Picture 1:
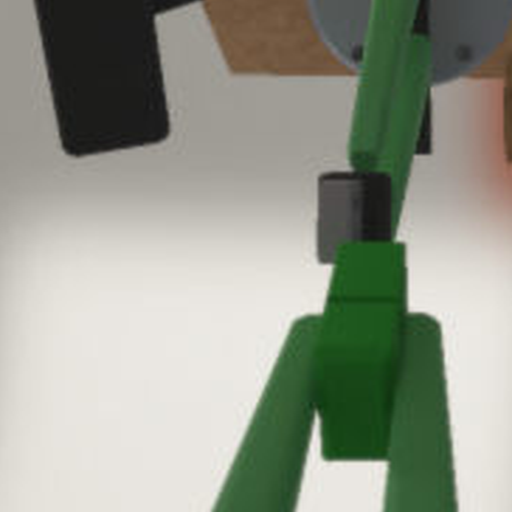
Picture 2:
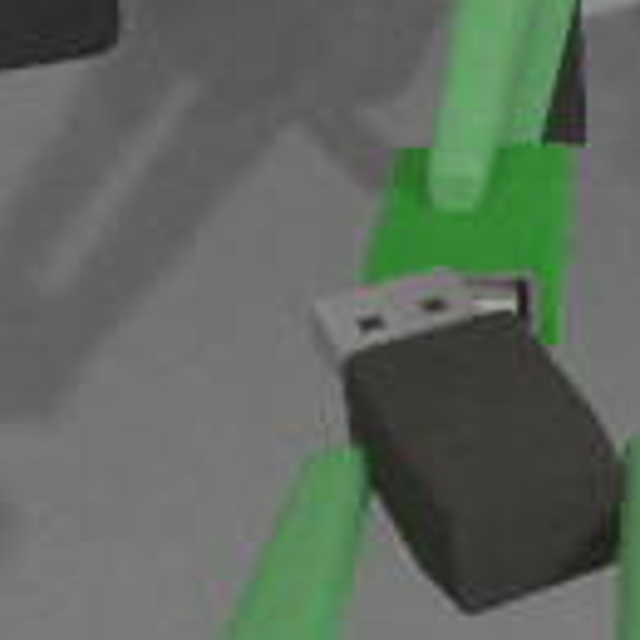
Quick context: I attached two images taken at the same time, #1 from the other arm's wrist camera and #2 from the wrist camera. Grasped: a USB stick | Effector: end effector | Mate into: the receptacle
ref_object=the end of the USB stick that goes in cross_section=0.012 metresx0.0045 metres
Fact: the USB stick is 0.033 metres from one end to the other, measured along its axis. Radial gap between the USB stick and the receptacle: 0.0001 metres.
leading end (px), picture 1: (334, 222)
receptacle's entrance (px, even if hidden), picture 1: (374, 294)
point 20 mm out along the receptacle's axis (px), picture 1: (386, 221)
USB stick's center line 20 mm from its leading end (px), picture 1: (355, 216)
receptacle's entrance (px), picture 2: (460, 303)
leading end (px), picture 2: (381, 304)
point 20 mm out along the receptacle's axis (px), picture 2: (434, 434)
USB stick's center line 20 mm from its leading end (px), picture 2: (470, 434)
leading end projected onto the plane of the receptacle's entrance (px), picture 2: (398, 240)
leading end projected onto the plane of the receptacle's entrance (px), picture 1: (324, 263)
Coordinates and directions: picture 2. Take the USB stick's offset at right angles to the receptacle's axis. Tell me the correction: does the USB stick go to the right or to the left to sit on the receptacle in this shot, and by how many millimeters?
To the right, 7 millimeters
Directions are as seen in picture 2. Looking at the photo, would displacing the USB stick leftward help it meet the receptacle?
No
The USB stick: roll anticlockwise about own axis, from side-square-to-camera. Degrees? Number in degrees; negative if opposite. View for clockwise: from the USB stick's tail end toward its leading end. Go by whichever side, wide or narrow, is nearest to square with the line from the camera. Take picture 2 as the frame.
-24
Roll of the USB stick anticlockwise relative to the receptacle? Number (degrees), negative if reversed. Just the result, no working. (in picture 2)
0
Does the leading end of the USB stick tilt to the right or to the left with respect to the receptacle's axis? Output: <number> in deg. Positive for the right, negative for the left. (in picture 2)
-27
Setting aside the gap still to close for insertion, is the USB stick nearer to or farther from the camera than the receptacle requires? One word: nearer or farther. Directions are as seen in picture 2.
nearer
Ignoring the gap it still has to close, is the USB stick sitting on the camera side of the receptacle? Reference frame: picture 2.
Yes
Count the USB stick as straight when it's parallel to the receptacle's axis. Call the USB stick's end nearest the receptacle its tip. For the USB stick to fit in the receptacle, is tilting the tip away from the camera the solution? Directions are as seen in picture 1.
Yes
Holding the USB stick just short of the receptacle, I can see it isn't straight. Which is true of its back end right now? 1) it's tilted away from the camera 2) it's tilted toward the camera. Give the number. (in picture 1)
1
